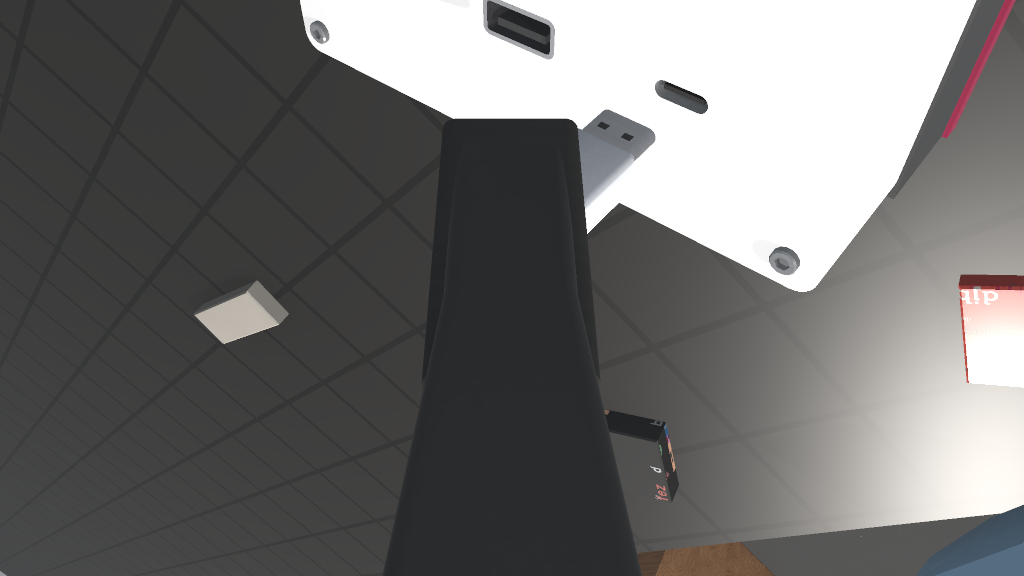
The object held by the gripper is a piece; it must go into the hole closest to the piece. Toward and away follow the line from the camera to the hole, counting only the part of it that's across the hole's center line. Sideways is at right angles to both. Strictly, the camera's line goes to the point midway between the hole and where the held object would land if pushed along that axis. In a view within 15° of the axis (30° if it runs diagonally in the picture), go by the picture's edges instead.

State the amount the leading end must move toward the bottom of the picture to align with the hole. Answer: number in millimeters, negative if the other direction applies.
1.6

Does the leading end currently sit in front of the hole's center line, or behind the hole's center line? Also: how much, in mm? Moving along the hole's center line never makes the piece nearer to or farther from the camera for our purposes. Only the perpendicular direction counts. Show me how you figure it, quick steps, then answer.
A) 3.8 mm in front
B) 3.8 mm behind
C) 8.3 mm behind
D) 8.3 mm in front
Leading end at (629, 125), hole at (680, 96)
Gap along the axis ≈ 15.1 mm
Pushed straight in, it lands at (690, 74)
Its miss has a component of 21.7 px toward the viewer
Scale that way ≈ 5.67 px/mm
Offset = 21.7 / 5.67 = 3.8 mm
Final answer: A

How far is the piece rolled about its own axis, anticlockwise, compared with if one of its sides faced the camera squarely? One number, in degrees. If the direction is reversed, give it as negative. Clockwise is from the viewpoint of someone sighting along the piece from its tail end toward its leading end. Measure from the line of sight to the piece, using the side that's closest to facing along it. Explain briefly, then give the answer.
Across its leading end, its midline runs from (603, 113) to (656, 137)
Square to the camera, that would run from (608, 101) to (650, 149)
So it's rolled about 32° anticlockwise
Final answer: 32

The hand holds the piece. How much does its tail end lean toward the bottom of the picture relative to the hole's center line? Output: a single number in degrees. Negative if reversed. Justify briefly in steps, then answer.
Leading end at (629, 125)
10 mm back along its center line: (583, 167)
If it were straight, that would be at (584, 163)
The difference has a component of 2.6 px toward the bottom of the picture
At about 8.15 px/mm, that's 2.6 / 8.15 = 0.3 mm
Its tail end leans asin(0.3 / 10) = 2° that way, so its leading end points toward the top of the picture
Final answer: 2

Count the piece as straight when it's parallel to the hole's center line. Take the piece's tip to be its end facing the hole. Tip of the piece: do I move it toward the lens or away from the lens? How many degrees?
Away from the lens, 3°

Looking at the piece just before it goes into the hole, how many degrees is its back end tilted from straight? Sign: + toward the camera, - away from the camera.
-3°
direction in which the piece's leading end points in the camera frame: [0.63, -0.62, 0.47]
